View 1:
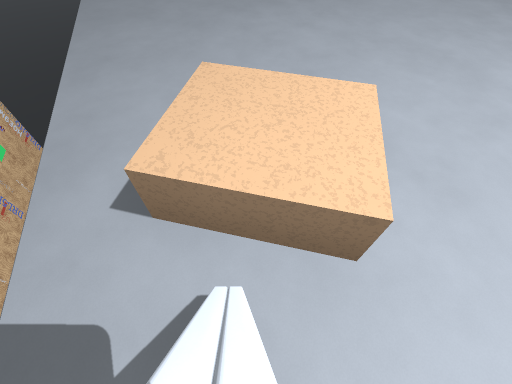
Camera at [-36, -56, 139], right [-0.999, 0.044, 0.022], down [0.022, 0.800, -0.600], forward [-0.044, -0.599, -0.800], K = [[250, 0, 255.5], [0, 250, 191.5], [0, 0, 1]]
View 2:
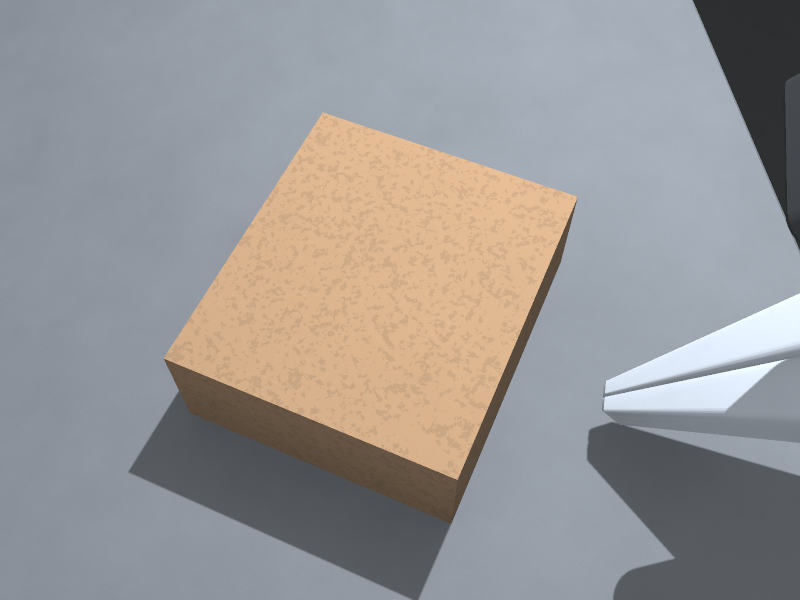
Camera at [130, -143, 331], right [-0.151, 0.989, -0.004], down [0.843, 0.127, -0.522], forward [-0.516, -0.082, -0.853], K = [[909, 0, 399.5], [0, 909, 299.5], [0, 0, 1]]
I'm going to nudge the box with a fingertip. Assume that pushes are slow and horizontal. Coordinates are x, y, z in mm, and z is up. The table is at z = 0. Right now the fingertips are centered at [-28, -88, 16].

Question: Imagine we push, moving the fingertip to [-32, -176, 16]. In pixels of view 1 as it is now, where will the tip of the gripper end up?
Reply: [238, 159]

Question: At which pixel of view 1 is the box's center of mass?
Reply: [269, 148]

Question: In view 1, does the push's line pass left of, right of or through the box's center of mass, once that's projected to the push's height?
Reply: Left of it

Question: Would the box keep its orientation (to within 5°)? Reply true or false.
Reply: false

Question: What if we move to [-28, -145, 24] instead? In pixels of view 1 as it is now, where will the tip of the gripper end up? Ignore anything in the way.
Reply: [229, 188]

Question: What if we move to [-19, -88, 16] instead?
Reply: [210, 297]

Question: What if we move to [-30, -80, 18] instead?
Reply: [232, 312]
